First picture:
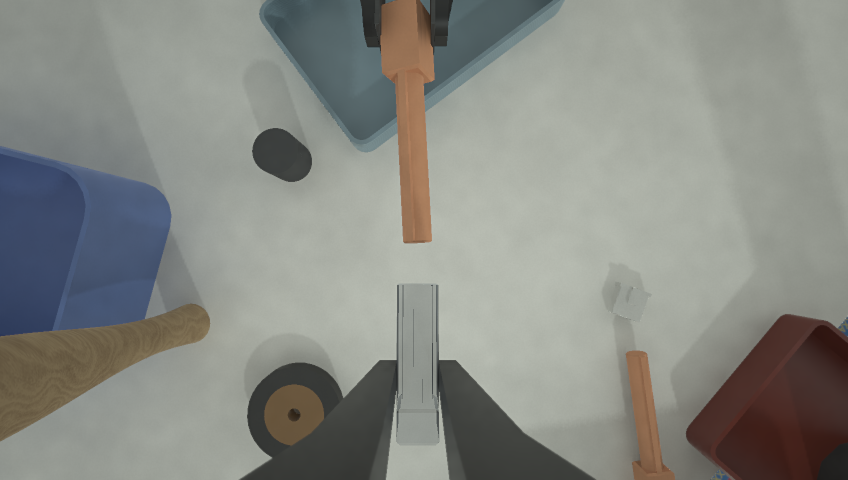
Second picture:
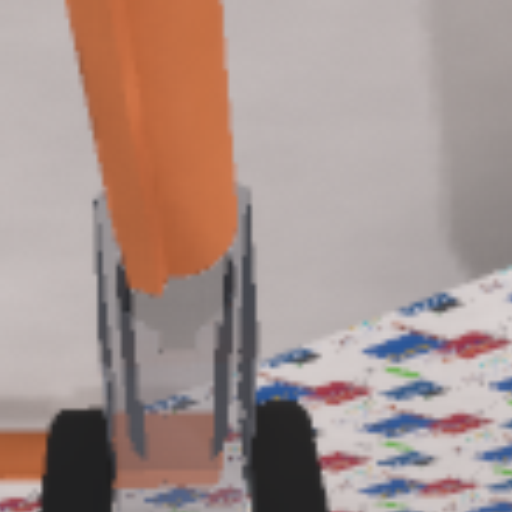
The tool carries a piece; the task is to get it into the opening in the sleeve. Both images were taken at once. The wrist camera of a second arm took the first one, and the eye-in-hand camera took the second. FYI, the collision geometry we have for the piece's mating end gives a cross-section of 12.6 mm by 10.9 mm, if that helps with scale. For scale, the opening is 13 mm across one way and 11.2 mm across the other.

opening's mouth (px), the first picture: (417, 284)
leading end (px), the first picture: (417, 242)
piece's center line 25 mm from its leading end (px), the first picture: (414, 176)
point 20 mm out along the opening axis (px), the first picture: (417, 231)
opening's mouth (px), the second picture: (175, 274)
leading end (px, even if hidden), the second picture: (175, 222)
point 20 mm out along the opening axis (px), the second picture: (173, 176)
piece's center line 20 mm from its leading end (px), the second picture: (160, 116)
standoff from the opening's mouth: 15 mm
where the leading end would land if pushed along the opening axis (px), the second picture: (176, 294)
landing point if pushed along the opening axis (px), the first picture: (417, 284)
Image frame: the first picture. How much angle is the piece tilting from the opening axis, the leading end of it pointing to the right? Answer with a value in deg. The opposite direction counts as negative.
2.9
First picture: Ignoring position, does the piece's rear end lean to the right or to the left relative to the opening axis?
left
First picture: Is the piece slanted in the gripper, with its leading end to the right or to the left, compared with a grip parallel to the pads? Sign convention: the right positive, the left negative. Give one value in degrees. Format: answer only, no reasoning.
2.9
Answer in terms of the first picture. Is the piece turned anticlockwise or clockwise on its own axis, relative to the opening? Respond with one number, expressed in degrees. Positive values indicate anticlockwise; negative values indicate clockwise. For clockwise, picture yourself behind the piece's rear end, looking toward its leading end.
-23.9
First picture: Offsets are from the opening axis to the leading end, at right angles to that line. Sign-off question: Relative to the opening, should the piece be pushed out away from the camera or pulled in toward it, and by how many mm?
Out away from the camera, 2 mm
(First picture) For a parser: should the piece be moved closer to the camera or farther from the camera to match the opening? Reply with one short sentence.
It should be moved farther from the camera.
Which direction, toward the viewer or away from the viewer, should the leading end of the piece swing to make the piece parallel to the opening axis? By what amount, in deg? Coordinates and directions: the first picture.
1.4 degrees toward
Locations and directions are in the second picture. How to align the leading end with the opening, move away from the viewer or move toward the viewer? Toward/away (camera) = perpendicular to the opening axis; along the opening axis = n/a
away
